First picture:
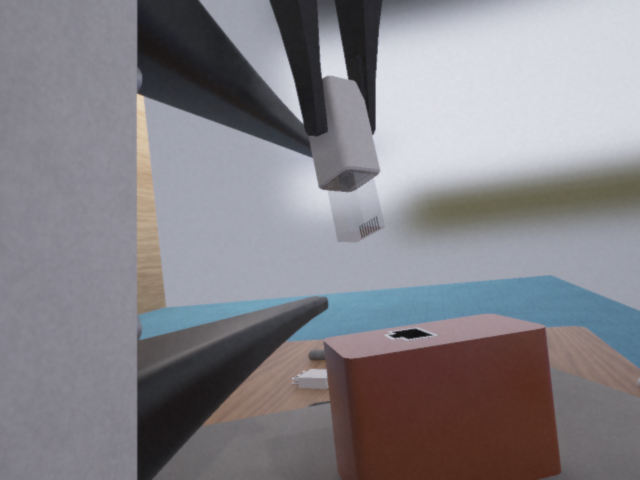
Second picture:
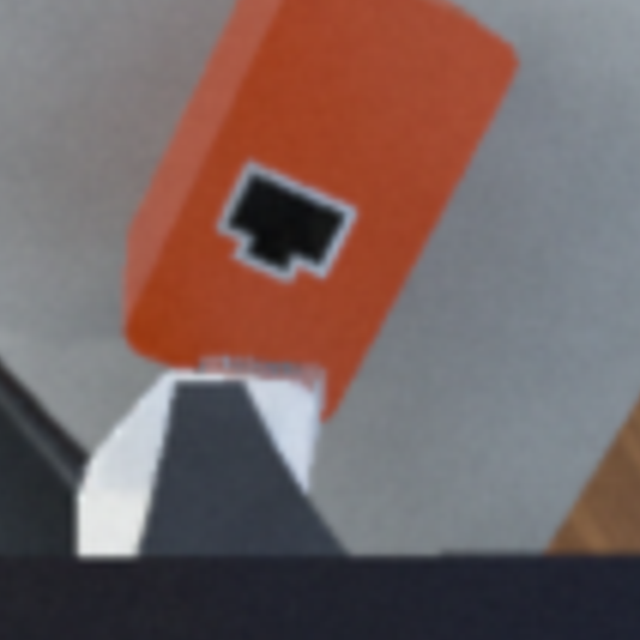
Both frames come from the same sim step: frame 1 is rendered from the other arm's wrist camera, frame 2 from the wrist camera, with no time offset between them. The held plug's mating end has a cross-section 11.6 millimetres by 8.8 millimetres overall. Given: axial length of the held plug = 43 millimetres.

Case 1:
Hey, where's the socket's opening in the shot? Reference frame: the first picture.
(411, 333)
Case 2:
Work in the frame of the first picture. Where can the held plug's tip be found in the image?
(361, 235)
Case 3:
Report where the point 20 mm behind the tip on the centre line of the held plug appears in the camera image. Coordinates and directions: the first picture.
(346, 164)
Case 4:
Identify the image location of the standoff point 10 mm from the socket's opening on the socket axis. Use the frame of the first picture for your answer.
(407, 295)
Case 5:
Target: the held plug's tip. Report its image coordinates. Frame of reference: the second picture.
(264, 392)
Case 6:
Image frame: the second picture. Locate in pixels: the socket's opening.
(287, 219)
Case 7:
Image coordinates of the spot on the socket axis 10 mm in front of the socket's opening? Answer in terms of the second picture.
(296, 246)
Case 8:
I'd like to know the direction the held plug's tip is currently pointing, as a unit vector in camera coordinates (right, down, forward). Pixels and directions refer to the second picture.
[0.26, -0.34, 0.90]
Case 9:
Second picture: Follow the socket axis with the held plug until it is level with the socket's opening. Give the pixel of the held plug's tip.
(245, 300)
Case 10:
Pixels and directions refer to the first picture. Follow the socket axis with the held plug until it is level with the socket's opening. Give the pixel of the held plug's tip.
(372, 339)
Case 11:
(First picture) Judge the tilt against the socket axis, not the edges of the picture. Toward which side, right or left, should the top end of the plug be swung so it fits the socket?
right
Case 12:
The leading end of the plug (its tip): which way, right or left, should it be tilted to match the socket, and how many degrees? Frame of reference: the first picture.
Left, 6.1°
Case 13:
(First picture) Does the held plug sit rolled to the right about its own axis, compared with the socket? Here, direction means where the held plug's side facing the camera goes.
yes
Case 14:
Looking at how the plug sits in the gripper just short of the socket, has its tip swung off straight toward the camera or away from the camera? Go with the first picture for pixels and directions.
Its tip has swung 15.0° toward the camera.
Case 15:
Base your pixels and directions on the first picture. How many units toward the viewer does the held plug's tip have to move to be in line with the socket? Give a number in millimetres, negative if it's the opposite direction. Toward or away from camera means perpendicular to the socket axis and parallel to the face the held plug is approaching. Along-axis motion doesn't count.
-3
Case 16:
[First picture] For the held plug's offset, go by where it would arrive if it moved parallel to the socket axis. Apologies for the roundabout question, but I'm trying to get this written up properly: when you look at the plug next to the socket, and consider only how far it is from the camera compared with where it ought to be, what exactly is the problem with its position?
It's too close to the camera
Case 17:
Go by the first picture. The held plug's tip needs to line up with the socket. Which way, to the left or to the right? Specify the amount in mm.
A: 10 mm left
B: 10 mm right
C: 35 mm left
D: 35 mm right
B
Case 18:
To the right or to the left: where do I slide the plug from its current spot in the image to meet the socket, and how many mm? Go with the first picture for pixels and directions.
To the right, 10 mm
